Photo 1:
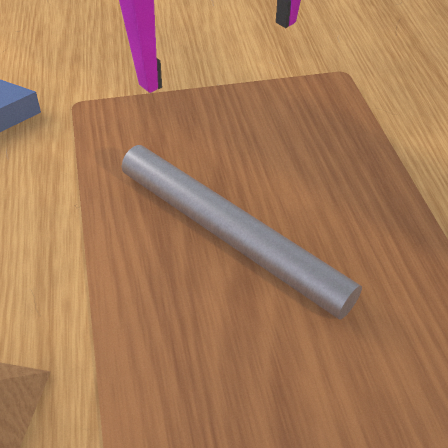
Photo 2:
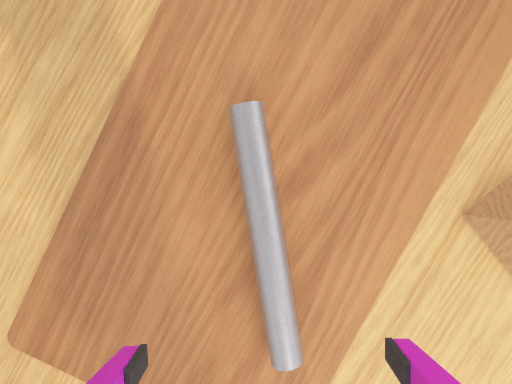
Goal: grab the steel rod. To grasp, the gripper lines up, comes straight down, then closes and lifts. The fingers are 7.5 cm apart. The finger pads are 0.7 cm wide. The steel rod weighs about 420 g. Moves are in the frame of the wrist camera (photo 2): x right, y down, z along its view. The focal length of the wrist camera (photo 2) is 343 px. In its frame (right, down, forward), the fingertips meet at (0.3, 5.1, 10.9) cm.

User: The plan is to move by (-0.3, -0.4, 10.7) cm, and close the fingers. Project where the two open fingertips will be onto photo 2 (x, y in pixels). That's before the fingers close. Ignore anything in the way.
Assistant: (196, 268) and (315, 264)

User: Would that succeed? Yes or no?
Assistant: Yes
